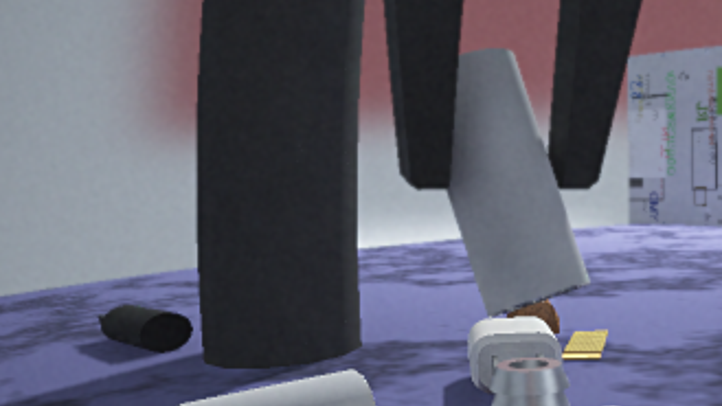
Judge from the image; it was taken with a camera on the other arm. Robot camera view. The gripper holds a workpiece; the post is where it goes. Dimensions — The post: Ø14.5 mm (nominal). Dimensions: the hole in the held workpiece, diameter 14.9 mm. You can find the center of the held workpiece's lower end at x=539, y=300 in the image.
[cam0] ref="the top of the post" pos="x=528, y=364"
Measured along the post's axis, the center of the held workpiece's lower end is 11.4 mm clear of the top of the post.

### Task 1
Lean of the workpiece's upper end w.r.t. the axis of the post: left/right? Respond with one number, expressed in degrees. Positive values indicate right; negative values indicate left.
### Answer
-17
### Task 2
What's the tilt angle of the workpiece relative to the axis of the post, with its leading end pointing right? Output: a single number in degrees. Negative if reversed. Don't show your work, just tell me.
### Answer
17
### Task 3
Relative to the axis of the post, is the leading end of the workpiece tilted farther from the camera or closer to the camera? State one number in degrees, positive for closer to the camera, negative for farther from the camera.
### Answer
10
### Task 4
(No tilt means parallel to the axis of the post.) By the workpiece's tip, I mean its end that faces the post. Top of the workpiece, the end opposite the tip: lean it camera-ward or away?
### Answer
Camera-ward
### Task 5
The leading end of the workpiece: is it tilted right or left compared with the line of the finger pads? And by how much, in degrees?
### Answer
right, 14°
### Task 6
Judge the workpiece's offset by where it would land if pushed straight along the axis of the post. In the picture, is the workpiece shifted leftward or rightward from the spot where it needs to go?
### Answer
It's shifted rightward.
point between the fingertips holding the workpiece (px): x=500, y=186
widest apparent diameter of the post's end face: 64 px
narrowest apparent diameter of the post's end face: 14 px
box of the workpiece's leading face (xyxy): [489, 283, 590, 318]
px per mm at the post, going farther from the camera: 1.2
